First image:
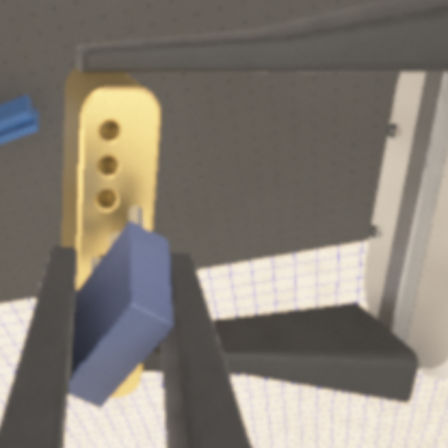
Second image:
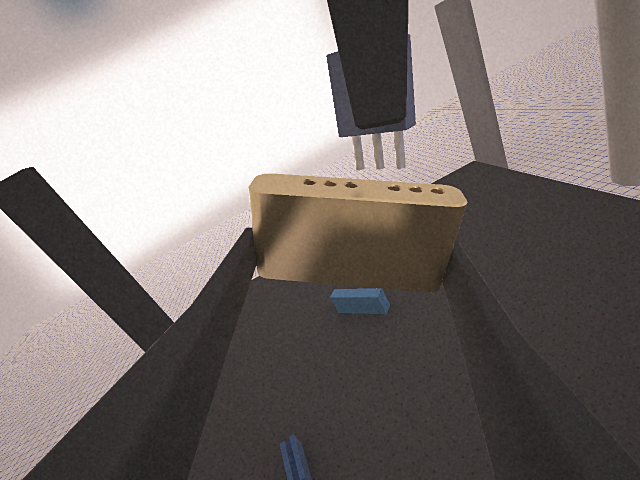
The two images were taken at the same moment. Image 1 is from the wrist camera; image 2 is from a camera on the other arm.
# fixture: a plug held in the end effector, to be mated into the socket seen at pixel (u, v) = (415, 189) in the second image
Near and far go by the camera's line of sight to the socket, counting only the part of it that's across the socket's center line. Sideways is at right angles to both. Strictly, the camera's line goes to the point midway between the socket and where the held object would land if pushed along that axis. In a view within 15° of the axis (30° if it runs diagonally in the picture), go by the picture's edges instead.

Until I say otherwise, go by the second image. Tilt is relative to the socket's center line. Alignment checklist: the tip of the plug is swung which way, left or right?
right
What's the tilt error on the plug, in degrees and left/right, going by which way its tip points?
14.4° right
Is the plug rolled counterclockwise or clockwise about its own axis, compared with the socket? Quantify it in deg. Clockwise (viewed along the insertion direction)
clockwise, 28.1°
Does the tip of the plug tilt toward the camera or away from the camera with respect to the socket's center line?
toward
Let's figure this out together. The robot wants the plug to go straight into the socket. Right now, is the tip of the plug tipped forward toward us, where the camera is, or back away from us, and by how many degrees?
Forward toward us, 6.2 degrees.
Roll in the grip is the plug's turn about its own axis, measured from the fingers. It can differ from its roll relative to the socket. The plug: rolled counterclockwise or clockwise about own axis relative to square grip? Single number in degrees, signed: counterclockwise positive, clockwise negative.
-28.1
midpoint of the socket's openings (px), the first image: (108, 166)
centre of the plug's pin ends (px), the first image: (116, 237)
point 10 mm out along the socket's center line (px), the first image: (115, 178)
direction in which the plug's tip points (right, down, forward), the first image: [0.07, -0.58, 0.81]
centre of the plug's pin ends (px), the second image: (380, 168)
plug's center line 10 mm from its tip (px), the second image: (376, 140)
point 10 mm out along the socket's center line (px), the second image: (421, 163)
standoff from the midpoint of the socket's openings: 8 mm
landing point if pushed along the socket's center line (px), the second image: (377, 187)
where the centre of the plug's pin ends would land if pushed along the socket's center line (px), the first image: (111, 226)
